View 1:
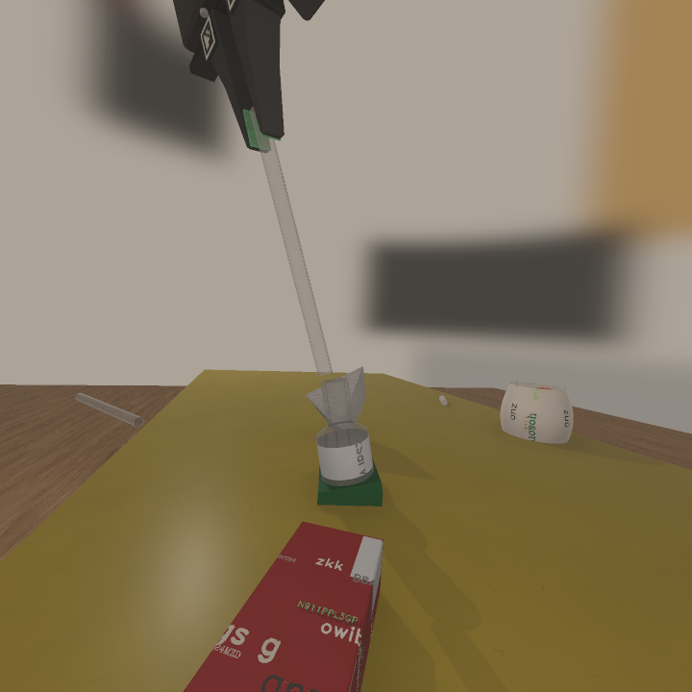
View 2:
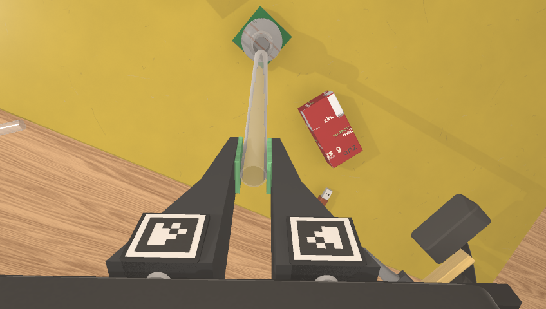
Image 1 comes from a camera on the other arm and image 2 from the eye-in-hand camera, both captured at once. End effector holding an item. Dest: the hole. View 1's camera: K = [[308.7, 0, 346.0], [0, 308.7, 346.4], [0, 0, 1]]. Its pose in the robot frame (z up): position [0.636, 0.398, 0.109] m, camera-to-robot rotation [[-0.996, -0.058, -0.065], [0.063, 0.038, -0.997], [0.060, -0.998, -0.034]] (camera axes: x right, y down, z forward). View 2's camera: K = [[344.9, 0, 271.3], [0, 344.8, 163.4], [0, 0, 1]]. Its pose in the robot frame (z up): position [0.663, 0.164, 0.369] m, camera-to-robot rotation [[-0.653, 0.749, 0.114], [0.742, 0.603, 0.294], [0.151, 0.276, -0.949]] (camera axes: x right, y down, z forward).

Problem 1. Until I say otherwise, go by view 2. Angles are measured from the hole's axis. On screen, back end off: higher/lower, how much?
Lower, 7.4°
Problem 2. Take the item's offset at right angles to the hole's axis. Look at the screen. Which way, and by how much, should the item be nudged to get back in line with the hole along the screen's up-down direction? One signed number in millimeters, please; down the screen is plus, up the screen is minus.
-7.1 mm
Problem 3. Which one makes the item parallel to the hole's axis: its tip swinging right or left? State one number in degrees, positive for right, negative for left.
-0.6
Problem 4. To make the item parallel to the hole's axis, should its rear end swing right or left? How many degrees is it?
Right, 0.6 degrees
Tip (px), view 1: (325, 373)
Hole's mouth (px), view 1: (334, 380)
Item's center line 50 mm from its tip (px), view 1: (307, 302)
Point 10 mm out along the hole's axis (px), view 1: (332, 366)
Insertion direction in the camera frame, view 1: [0.14, 0.99, 0.05]
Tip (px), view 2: (261, 56)
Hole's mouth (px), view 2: (261, 46)
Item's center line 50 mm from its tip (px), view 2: (259, 76)
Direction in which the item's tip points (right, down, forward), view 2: [-0.01, -0.53, 0.85]
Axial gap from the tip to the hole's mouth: 6.1 mm
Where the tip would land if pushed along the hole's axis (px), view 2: (261, 55)
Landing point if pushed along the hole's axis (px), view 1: (326, 382)
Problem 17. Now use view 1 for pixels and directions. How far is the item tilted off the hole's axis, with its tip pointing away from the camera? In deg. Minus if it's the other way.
4.5
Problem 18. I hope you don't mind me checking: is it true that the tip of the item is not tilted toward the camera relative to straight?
Yes
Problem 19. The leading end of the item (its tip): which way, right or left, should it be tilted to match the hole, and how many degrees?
Left, 5.9°
